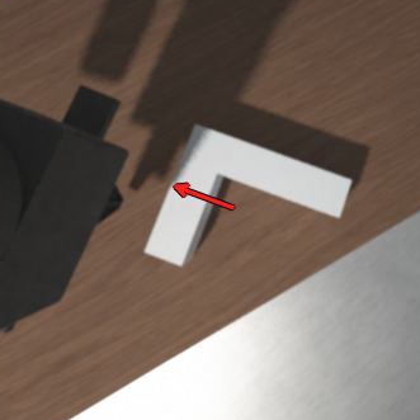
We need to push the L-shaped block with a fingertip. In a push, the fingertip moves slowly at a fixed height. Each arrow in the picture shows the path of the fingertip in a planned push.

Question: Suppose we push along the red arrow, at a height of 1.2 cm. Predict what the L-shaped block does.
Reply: It slides, and turns clockwise by about 5° (seen from above).
